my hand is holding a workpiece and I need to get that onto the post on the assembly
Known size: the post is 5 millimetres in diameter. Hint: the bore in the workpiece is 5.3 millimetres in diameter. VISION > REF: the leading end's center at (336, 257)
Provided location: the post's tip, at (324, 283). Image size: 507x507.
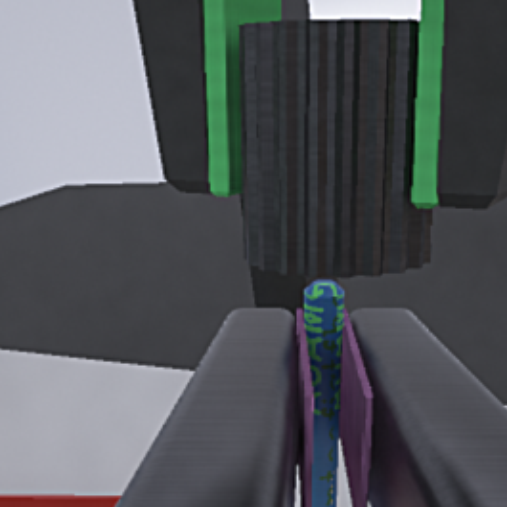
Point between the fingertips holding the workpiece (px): (340, 194)
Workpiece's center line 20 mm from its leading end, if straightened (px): (343, 28)
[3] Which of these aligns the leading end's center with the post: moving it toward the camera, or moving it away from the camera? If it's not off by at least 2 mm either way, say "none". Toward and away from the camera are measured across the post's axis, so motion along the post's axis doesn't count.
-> Away
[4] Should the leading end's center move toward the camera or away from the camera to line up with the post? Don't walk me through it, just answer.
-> Away
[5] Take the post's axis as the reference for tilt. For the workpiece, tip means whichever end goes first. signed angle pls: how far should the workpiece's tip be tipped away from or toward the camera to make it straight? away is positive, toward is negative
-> +3°
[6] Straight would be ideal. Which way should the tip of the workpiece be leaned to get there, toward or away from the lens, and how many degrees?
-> Away from the lens, 3°
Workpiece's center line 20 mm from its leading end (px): (340, 28)
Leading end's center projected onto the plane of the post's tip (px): (334, 352)
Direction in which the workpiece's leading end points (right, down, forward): [0.01, 0.94, 0.34]
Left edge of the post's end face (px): (313, 282)
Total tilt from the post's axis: 3 deg
